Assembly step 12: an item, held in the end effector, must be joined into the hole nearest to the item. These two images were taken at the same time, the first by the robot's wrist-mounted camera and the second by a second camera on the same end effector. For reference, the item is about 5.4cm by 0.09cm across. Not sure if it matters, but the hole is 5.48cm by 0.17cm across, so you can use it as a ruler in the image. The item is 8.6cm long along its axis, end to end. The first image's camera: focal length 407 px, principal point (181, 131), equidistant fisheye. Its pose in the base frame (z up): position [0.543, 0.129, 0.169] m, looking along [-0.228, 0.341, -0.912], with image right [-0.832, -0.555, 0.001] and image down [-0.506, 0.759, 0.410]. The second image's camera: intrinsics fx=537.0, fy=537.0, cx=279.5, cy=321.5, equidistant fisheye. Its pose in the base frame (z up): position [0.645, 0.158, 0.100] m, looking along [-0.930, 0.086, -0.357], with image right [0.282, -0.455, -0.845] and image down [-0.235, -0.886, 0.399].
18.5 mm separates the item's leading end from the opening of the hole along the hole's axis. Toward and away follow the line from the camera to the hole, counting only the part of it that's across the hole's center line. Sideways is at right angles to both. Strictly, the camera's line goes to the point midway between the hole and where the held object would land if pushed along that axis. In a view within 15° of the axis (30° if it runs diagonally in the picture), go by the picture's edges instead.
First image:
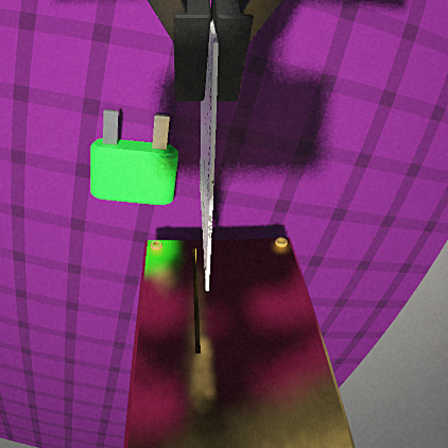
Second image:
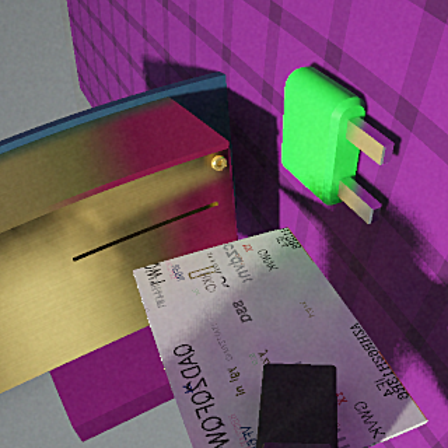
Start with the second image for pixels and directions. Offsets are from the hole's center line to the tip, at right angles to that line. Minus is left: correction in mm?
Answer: -13 mm

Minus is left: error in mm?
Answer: 13 mm

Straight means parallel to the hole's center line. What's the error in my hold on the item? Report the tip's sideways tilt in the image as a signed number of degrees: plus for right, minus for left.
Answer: 9°

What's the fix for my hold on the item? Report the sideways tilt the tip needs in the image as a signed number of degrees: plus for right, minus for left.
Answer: -9°

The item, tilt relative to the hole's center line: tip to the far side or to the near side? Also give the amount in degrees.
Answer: 4 deg to the far side

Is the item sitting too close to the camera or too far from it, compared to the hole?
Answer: Too far

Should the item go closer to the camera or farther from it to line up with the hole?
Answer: Closer
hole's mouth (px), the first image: (195, 295)
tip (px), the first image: (203, 232)
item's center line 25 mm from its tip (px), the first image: (205, 183)
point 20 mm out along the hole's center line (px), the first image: (196, 256)
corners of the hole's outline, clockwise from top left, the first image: (192, 249), (196, 249), (200, 352), (195, 352)
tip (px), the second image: (212, 248)
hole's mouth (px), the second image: (147, 229)
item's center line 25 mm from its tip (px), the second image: (237, 295)
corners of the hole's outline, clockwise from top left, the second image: (74, 257), (216, 201), (216, 205), (75, 261)
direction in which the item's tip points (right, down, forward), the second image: [-0.38, -0.65, 0.65]
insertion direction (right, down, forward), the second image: [-0.53, -0.60, 0.59]
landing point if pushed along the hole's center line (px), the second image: (188, 221)
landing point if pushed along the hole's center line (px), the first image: (202, 267)
